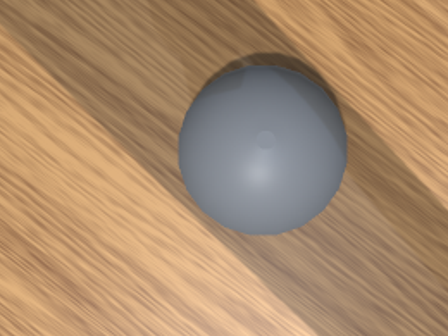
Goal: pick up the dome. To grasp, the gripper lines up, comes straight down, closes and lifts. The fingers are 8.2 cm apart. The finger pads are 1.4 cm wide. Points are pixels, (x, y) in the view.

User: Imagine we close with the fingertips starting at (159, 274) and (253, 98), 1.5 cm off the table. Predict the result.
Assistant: A finger hits the dome on the way in.
